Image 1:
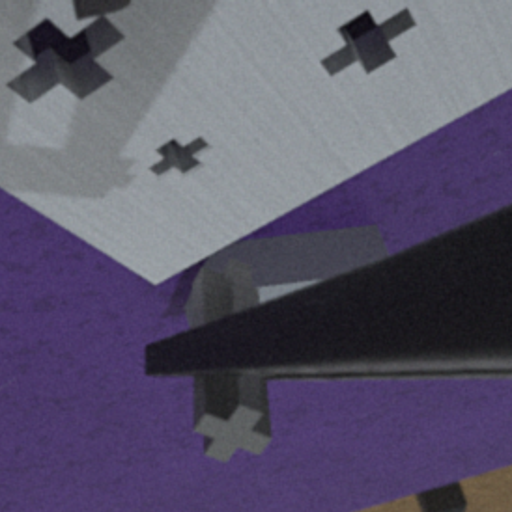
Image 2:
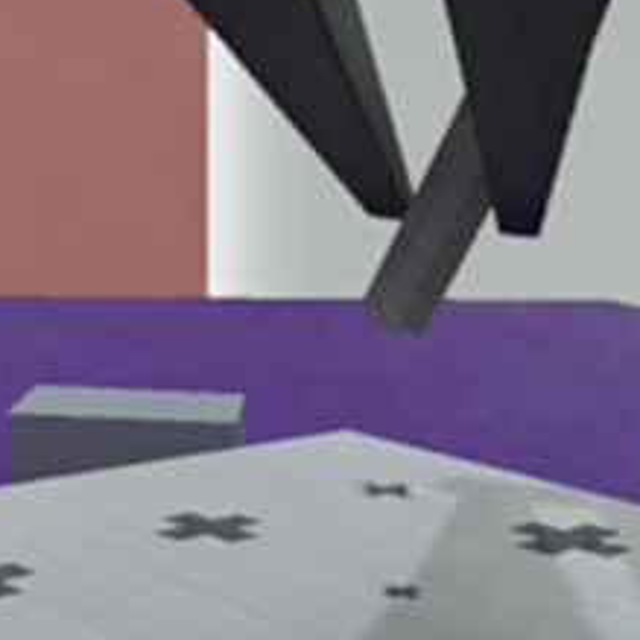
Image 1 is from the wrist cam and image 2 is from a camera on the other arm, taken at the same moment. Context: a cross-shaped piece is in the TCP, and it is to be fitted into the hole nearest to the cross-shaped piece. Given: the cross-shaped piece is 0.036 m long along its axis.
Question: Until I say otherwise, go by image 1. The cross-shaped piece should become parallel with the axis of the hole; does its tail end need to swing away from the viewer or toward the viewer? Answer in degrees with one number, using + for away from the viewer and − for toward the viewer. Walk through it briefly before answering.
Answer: If it were straight, the cross-shaped piece would be seen about 63° from end-on
It's seen about 34° from end-on
Its tail end leans 63 - 34 = 29° toward the viewer, so its tip points away from the viewer
Answer: 29
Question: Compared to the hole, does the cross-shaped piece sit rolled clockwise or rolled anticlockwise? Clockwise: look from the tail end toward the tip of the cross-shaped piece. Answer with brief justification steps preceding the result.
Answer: Across its tip, its midline runs from (197, 274) to (253, 297)
Matched to the hole, that would run from (208, 263) to (241, 307)
So it's rolled about 31° anticlockwise
Answer: Anticlockwise
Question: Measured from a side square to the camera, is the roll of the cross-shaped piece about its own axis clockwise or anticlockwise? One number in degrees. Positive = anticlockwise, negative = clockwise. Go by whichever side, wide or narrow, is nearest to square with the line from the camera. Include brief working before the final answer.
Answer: Across its tip, its midline runs from (197, 274) to (253, 297)
Square to the camera, that would run from (194, 288) to (257, 283)
So it's rolled about 30° clockwise
Answer: -30
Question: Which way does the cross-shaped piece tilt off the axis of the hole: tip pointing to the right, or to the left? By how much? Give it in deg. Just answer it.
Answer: 9 deg right
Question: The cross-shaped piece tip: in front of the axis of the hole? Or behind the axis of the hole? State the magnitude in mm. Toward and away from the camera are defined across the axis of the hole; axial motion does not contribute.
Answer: 0.8 mm in front
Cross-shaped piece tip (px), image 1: (225, 286)
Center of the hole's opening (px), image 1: (178, 159)
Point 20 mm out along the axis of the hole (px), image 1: (211, 257)
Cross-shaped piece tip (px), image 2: (394, 316)
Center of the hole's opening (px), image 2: (388, 488)
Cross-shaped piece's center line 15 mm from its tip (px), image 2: (438, 231)
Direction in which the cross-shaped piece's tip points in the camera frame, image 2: [-0.47, 0.69, 0.55]
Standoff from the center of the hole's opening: 26.2 mm
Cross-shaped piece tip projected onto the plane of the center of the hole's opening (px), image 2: (387, 489)
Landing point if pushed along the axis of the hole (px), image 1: (181, 155)
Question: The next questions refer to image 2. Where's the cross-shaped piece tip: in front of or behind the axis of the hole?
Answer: In front
